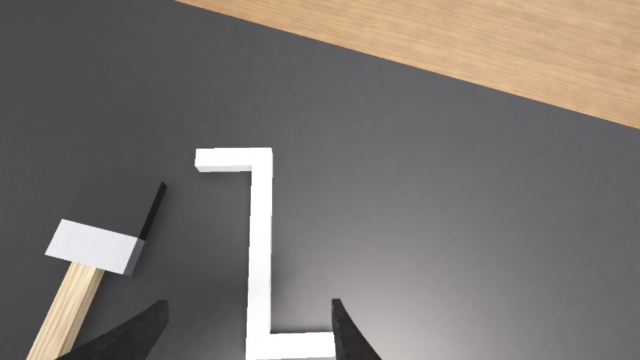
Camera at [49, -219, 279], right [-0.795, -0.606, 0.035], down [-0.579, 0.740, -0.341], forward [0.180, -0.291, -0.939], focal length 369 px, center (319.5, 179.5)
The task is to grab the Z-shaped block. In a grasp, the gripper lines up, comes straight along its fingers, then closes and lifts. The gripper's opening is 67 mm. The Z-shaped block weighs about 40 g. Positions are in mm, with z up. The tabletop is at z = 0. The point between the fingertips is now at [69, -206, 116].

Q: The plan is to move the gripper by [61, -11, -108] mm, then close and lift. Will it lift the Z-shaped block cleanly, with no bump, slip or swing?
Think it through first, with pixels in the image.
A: Open fingertips: [170, 245] and [263, 244]
Their height above the table: 8 mm
Way in: a finger hits the Z-shaped block at [266, 252].
Answer: No.
